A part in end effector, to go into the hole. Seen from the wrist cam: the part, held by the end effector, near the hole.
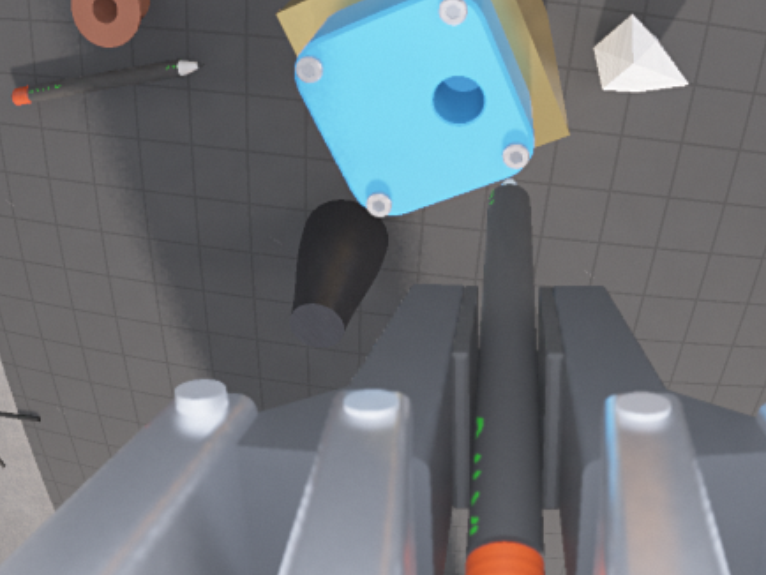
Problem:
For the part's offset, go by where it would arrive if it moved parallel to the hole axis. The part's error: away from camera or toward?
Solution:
Away from the camera.
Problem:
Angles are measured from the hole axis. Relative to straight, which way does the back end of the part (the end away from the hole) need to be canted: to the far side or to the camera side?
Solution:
Far side
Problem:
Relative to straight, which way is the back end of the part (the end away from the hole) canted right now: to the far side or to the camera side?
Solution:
Camera side
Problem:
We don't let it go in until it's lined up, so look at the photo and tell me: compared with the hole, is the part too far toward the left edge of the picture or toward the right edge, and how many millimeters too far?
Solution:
Toward the right edge, 12 mm
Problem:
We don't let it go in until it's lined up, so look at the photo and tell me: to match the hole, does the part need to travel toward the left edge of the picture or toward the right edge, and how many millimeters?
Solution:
Toward the left edge, 12 mm
